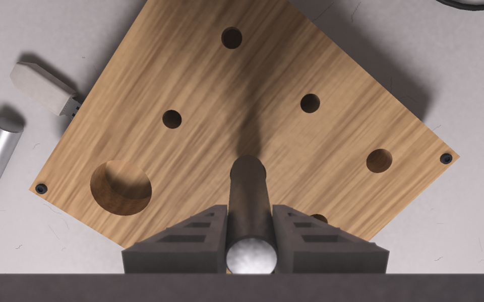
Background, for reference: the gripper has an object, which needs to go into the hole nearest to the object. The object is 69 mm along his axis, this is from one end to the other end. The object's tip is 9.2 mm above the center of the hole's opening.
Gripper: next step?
Shift the object 7.1 mm to the far side. Then slide it straight in.
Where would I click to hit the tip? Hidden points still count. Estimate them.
[247, 169]
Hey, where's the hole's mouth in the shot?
[248, 175]
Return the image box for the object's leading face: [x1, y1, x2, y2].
[233, 155, 261, 182]
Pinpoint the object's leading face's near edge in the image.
[246, 155]
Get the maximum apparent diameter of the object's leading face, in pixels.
29
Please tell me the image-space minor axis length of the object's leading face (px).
27
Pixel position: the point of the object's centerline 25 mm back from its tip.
[248, 191]
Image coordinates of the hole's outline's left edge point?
[229, 175]
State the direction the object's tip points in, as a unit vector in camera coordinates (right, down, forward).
[0.00, -0.32, 0.95]
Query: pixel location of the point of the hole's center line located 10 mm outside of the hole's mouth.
[248, 182]
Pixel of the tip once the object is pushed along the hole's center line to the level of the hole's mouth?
[247, 162]
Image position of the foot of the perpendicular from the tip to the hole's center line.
[248, 182]
